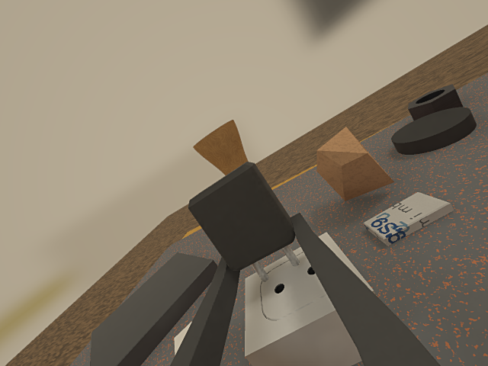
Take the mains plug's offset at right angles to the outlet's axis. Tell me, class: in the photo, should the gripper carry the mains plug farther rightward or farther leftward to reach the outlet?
It should carry it farther rightward.
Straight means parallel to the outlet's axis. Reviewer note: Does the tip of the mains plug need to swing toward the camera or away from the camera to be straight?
The tip needs to swing 5.4° away from the camera.
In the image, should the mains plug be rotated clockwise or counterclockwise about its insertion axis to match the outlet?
counterclockwise
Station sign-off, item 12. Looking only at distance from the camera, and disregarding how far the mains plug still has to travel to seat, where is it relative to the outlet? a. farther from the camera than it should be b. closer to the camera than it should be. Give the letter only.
a
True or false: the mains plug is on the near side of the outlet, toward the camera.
False
